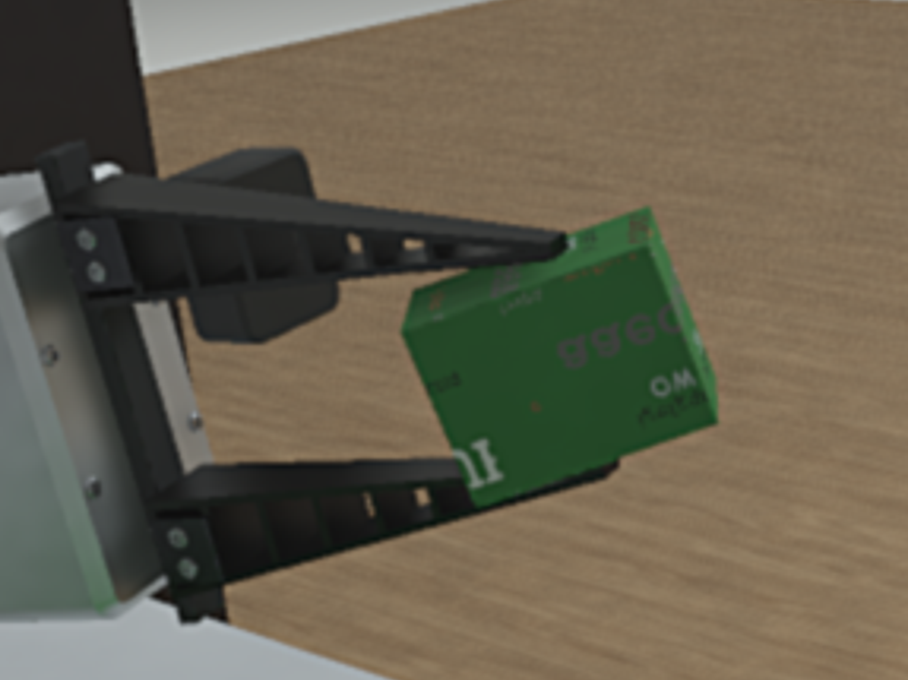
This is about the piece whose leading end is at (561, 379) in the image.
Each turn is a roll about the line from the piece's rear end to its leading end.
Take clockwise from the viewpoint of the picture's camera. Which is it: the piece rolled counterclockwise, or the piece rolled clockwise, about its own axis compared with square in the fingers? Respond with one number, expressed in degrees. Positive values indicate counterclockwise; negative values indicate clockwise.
+8
